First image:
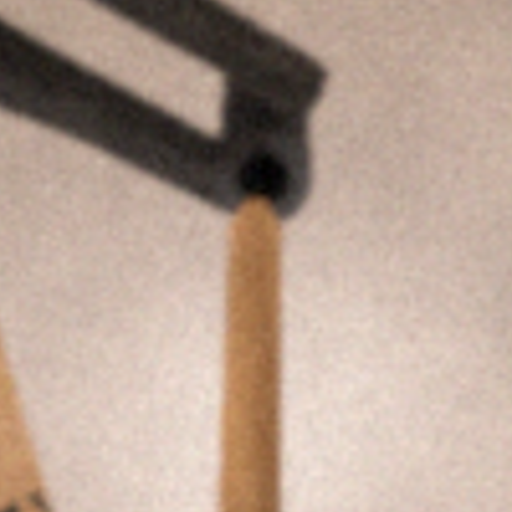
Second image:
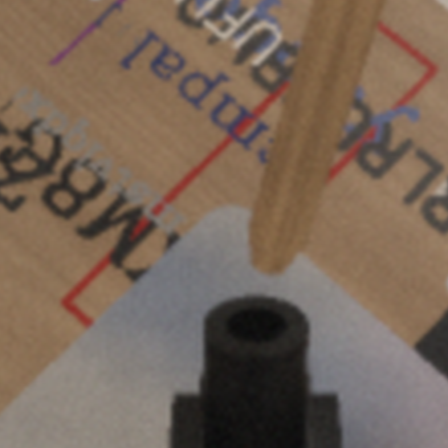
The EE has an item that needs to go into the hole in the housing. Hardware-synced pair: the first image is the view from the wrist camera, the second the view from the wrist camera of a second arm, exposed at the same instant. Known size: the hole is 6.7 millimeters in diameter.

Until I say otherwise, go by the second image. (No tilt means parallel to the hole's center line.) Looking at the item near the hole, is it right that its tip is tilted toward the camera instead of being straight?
Yes
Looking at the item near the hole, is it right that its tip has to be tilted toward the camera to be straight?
No
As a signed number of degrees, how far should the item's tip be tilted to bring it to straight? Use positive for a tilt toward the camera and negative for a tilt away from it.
-7°
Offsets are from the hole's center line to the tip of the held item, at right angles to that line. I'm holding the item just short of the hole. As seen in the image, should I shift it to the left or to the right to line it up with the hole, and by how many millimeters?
To the left, 1.1 mm
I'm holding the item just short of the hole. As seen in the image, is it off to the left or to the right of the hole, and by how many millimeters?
To the right, 1.1 mm
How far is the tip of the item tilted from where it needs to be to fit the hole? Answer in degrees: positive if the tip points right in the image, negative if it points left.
-15°
